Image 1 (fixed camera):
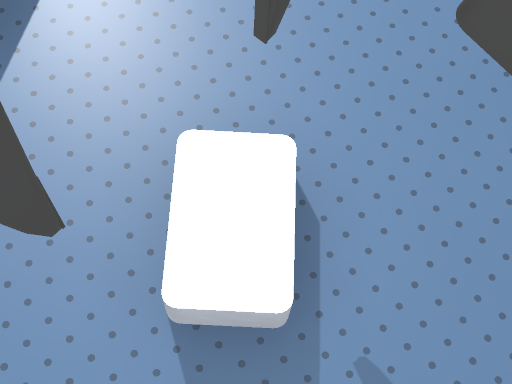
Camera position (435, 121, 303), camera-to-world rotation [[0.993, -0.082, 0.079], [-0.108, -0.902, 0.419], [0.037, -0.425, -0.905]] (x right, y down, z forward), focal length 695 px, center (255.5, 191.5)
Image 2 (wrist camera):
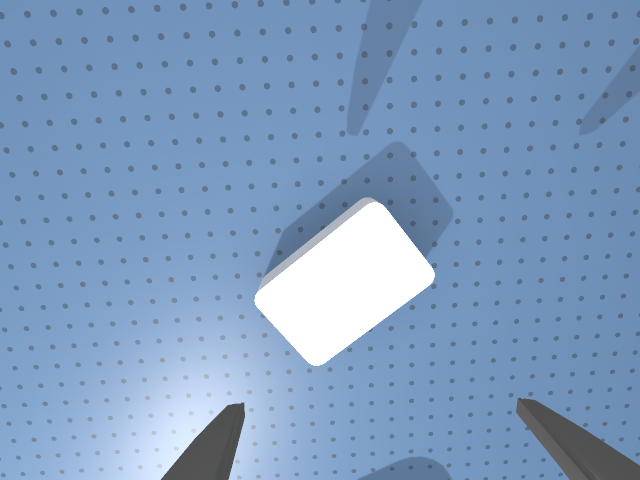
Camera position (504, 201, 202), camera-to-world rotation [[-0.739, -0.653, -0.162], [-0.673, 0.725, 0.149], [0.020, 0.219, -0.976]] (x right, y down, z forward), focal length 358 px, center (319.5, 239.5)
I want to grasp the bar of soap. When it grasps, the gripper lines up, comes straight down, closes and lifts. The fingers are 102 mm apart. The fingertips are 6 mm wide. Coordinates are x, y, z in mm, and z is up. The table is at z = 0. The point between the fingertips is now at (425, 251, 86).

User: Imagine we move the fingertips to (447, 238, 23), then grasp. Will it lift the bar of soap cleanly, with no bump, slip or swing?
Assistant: No

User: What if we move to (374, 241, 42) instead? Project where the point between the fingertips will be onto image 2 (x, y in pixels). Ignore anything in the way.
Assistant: (449, 392)

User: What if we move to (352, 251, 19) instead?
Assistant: (448, 401)
